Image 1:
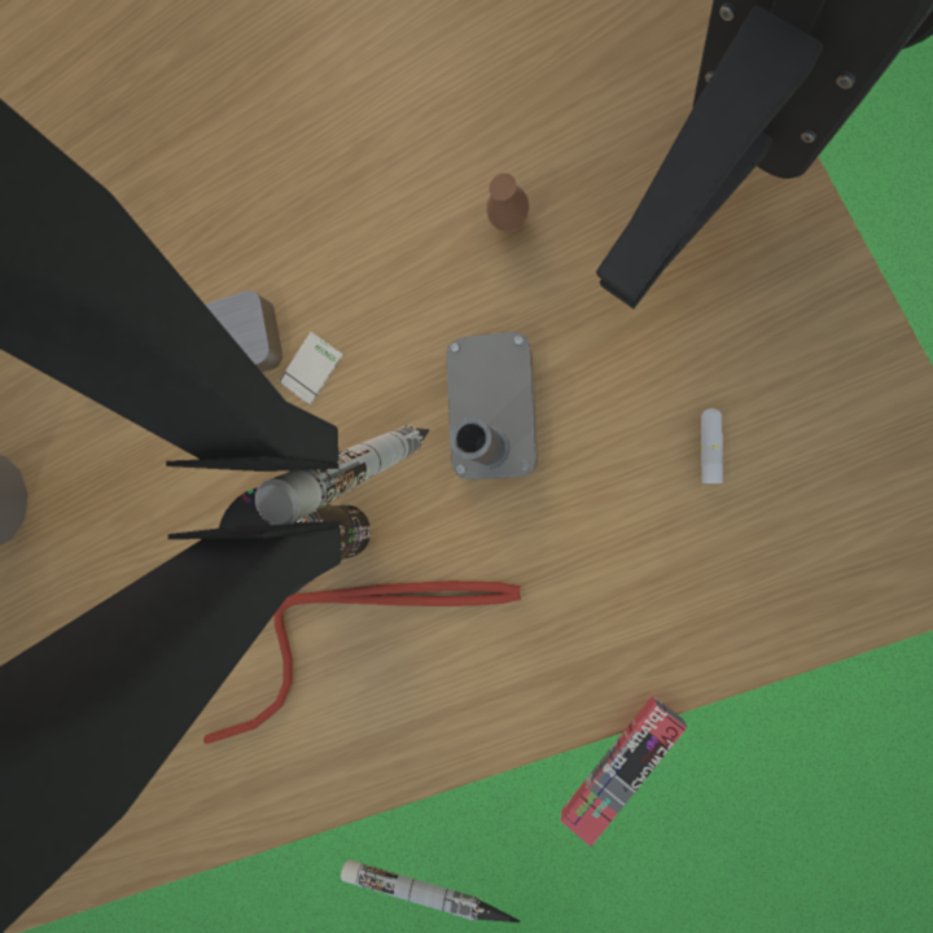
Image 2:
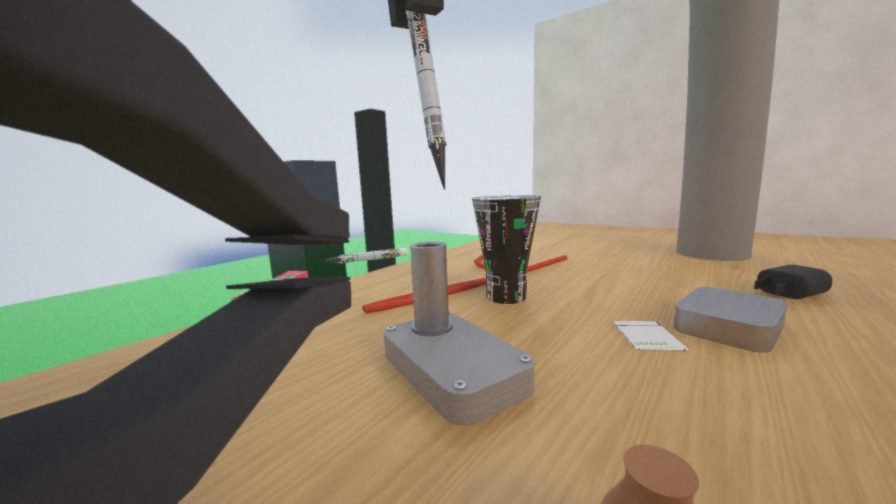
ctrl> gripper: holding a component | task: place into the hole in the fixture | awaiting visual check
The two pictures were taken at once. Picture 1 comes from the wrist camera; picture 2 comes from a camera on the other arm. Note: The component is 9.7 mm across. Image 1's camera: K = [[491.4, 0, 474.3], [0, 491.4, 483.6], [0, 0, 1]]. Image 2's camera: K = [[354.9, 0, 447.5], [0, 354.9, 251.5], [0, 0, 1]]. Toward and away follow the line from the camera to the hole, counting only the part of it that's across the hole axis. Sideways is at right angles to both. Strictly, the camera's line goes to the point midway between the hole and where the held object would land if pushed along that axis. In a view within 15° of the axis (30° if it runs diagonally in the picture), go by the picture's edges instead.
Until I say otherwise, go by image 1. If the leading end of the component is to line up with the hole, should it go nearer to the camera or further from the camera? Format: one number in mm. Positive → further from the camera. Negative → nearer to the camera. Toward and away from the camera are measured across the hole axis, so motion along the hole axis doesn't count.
-9.7

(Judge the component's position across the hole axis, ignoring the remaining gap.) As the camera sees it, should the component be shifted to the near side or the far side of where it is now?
the near side

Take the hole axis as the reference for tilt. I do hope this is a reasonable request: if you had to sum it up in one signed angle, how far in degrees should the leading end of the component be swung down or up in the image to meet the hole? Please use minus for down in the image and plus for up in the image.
-14°

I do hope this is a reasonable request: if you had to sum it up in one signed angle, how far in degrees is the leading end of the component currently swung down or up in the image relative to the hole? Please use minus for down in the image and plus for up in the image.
+14°
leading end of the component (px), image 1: (428, 430)
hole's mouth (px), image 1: (470, 438)
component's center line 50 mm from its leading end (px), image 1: (378, 454)
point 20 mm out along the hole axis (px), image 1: (459, 432)
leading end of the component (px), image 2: (444, 189)
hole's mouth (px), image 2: (428, 244)
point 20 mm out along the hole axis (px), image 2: (426, 205)
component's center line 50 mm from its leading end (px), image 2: (429, 93)
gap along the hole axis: 27.2 mm
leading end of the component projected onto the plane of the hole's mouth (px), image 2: (446, 242)
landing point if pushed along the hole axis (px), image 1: (446, 438)

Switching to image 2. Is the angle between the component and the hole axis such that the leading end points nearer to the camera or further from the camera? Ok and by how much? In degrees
nearer, 14°

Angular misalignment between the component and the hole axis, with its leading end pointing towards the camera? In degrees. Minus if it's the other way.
14
